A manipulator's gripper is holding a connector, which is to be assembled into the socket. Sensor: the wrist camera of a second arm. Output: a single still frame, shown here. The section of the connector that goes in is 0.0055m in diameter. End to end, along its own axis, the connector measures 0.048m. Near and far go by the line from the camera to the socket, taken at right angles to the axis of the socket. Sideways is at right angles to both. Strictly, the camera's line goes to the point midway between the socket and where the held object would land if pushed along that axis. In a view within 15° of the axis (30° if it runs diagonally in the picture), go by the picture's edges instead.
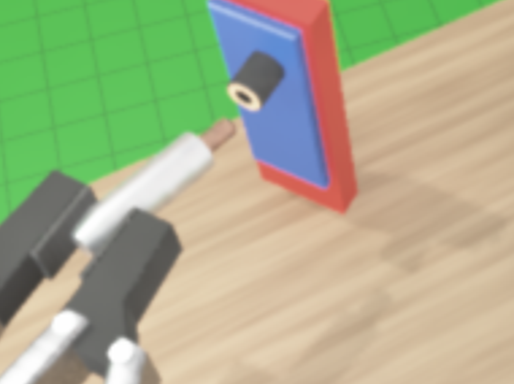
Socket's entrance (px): (244, 97)
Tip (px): (230, 124)
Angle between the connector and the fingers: 14°
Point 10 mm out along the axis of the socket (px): (223, 125)
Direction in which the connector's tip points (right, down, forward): [0.63, -0.58, 0.51]
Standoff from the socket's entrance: 8.8 mm
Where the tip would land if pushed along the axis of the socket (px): (249, 99)
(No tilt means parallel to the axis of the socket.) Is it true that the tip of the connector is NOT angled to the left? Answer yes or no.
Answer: yes
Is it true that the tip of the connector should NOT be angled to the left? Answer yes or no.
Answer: no
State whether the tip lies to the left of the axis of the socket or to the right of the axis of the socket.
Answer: Right
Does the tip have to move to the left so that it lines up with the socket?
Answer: Yes
